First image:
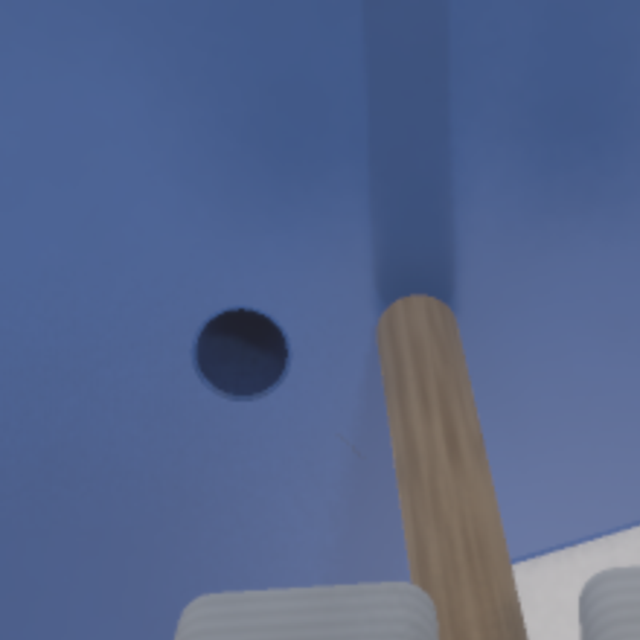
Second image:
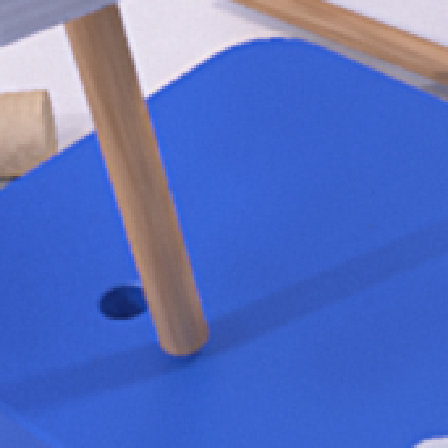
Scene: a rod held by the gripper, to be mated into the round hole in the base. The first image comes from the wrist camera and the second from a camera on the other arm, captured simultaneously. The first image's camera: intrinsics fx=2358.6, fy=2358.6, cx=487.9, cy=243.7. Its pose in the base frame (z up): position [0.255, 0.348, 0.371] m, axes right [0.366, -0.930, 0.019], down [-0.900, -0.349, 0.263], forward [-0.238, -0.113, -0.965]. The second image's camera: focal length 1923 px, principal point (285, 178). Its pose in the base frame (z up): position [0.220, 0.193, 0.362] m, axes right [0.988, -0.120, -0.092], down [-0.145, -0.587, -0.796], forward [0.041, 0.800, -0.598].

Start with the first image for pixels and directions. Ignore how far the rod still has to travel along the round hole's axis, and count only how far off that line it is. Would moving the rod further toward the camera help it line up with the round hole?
No
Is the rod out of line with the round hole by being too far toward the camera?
Yes
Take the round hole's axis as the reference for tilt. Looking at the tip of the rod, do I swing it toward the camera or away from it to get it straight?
Away
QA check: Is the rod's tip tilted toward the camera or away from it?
The tip is tilted 6° toward the camera.
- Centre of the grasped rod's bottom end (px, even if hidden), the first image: (416, 329)
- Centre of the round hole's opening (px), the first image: (241, 354)
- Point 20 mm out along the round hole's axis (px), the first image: (209, 474)
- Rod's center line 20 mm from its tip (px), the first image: (445, 488)
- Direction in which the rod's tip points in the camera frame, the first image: [-0.10, -0.37, 0.92]
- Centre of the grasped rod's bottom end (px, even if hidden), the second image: (185, 339)
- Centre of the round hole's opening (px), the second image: (124, 300)
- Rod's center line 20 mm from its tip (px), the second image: (143, 194)
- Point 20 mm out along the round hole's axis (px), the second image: (94, 140)
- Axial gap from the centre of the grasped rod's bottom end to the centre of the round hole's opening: 1.5 mm
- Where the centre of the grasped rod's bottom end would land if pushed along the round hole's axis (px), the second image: (186, 350)
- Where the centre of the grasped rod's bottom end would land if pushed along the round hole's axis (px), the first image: (417, 322)
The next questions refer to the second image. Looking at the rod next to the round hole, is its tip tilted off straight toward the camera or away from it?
Its tip is tilted off away from the camera.
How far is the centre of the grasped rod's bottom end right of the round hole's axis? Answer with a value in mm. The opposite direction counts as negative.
+5.2
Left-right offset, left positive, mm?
-5.2 mm
